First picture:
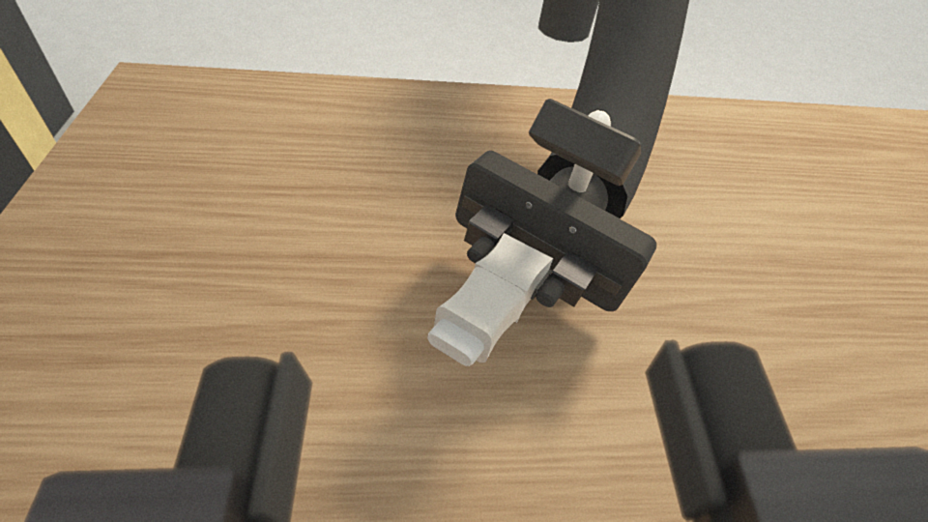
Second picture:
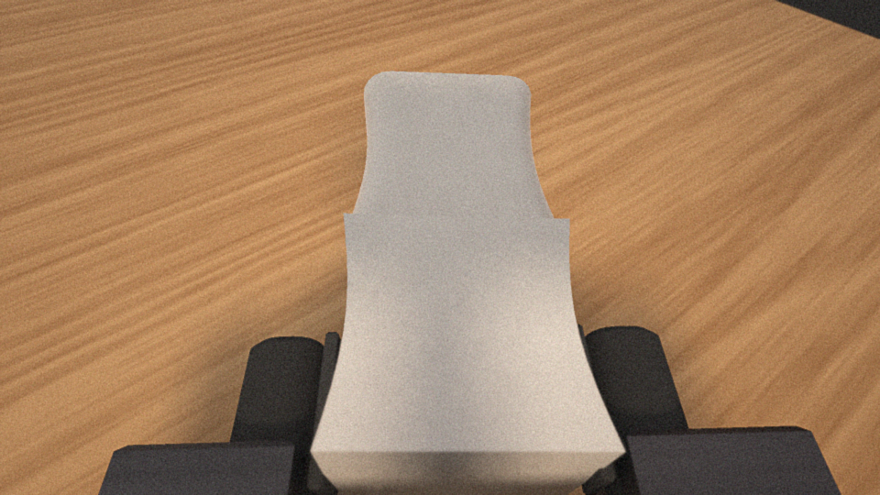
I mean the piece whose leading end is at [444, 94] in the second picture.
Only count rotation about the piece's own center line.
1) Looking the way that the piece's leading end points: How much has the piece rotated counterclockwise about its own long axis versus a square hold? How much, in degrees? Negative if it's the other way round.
-4
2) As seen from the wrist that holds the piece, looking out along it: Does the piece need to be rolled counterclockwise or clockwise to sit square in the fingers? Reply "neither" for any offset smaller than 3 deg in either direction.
Counterclockwise
